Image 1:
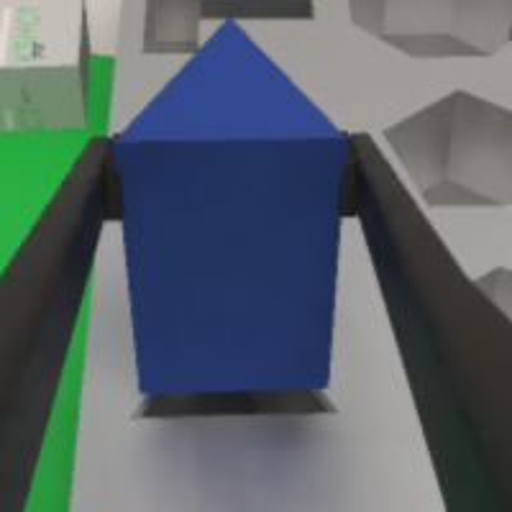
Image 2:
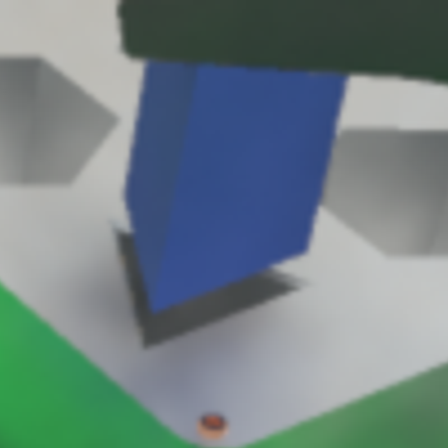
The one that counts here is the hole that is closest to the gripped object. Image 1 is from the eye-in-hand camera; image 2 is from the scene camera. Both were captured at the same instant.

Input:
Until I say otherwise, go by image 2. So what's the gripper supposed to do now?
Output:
It's lined up and straight, so slide it straight in.
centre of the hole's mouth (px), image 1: [234, 366]
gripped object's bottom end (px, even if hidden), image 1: [234, 349]
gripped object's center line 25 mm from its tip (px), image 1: [232, 252]
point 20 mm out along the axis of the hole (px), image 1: [233, 292]
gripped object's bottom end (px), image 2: [193, 256]
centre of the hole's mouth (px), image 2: [188, 282]
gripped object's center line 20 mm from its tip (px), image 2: [215, 142]
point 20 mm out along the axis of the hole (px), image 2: [210, 170]
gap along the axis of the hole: 4.7 mm
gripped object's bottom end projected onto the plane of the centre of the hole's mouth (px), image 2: [188, 282]
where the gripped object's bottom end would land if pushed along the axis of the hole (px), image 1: [234, 365]
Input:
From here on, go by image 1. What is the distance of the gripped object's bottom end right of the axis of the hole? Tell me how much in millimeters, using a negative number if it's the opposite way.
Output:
0.0
